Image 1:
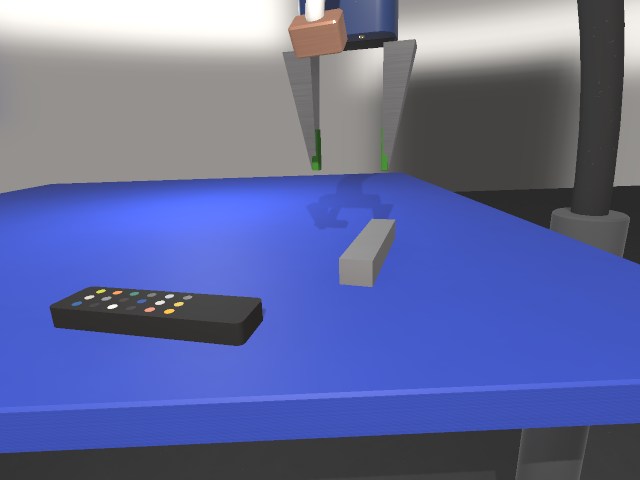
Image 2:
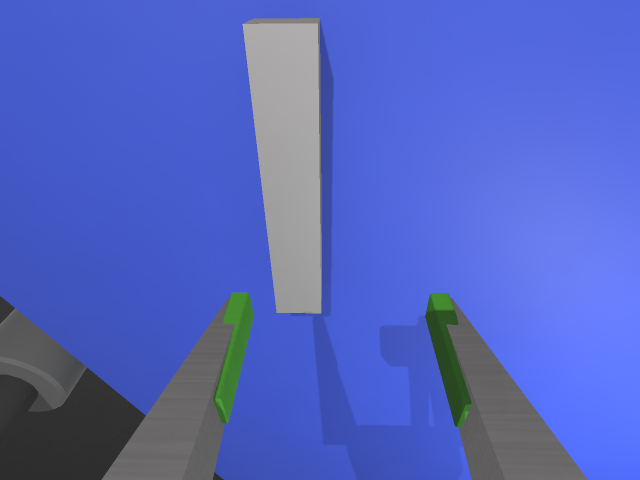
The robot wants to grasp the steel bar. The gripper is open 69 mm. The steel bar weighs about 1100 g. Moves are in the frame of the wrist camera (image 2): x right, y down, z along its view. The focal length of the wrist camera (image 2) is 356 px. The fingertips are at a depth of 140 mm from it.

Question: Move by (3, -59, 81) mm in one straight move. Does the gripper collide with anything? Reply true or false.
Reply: true
